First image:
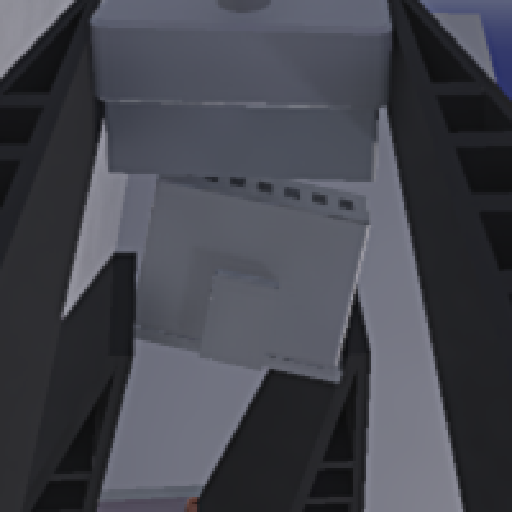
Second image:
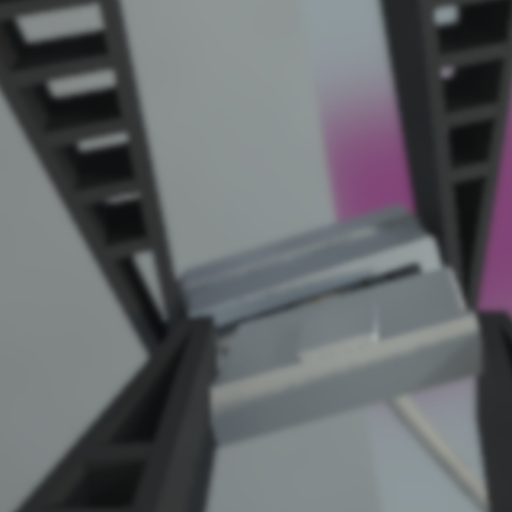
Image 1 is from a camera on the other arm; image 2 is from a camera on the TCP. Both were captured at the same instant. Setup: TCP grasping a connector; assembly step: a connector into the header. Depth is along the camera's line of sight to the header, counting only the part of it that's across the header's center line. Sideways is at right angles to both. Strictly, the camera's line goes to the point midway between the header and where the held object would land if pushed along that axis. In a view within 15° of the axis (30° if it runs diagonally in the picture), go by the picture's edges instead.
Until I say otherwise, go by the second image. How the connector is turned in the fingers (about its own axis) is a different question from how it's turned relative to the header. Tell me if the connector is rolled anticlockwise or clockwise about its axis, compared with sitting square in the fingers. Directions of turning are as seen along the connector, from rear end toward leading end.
anticlockwise
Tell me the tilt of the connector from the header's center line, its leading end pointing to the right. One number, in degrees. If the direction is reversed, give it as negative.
10
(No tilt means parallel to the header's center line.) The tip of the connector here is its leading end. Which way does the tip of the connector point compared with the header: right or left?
Right
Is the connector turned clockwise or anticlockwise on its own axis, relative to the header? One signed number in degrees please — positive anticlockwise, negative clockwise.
0
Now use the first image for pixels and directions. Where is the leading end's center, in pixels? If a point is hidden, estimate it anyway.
(265, 187)
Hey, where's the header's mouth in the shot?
(244, 148)
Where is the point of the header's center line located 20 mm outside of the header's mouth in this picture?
(245, 265)
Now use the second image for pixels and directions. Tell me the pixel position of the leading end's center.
(349, 316)
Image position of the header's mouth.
(324, 315)
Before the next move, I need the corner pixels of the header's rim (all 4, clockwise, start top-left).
(212, 327), (419, 260), (431, 304), (225, 373)
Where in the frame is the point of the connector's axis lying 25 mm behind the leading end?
(346, 376)
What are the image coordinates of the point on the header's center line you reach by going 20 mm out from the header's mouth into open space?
(346, 356)
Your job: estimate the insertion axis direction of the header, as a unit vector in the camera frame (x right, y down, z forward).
[-0.21, -0.02, 0.98]
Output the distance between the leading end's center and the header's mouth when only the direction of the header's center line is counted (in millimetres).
6 mm
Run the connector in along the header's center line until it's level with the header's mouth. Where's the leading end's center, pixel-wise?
(343, 305)
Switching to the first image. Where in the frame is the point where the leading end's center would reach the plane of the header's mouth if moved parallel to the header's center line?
(265, 151)
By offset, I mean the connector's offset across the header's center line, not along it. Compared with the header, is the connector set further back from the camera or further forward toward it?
Further forward
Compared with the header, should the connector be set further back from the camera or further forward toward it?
Further back
